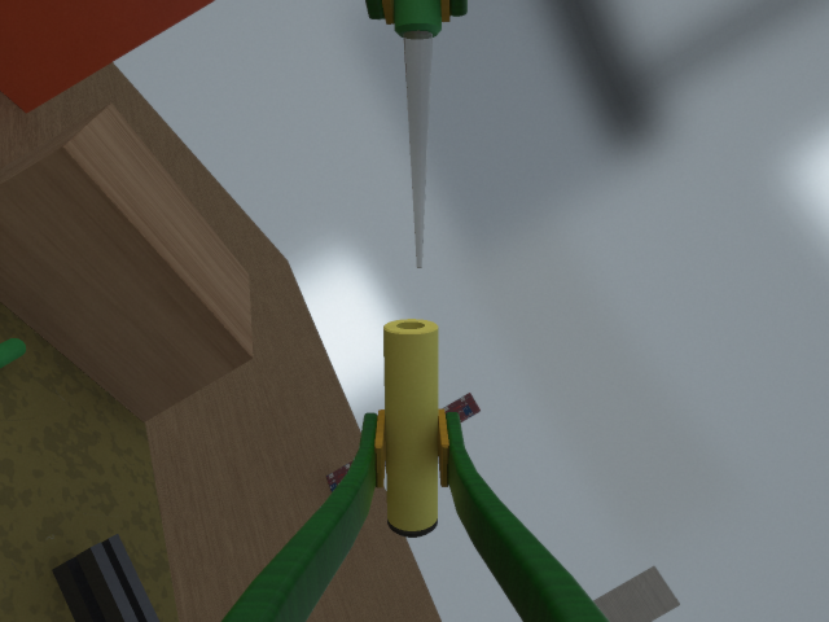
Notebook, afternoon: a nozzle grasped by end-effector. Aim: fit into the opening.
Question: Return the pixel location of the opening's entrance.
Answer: (410, 325)

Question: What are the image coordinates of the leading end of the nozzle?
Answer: (419, 267)

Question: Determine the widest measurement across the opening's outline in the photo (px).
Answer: 28 px

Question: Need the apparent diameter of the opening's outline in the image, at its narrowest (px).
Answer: 7 px

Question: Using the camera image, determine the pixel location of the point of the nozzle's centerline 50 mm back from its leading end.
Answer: (418, 47)

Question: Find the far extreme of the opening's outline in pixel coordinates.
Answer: (410, 321)

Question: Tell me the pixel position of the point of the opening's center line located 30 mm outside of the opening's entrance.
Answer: (409, 203)

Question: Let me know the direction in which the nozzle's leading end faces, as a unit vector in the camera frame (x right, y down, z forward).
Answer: [0.01, 0.97, 0.23]

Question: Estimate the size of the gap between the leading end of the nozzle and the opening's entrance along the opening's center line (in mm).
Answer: 14.3 mm

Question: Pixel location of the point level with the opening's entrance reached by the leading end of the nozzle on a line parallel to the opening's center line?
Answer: (419, 323)

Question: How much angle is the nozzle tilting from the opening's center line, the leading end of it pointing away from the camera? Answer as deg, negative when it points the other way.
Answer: 0

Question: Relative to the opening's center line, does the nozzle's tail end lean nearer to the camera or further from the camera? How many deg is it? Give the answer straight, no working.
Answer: 0°
